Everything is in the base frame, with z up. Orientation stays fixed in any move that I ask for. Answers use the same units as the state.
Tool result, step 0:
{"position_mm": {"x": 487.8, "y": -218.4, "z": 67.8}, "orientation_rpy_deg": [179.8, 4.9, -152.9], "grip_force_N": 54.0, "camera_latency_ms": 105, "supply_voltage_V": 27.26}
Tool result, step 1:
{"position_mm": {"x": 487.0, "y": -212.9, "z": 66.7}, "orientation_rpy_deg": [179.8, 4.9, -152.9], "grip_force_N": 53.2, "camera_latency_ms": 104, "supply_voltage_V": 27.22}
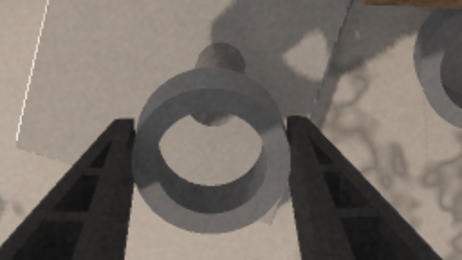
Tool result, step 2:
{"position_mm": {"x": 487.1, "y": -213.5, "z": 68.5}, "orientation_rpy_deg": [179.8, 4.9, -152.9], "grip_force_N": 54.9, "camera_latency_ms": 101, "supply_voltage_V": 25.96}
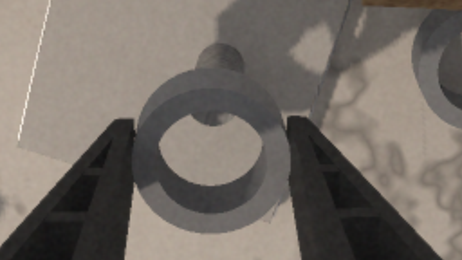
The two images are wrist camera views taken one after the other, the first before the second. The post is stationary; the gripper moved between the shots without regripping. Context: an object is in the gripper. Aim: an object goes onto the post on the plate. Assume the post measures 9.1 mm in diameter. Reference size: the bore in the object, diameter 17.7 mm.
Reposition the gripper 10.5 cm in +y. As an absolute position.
{"x": 487.1, "y": -108.5, "z": 68.5}
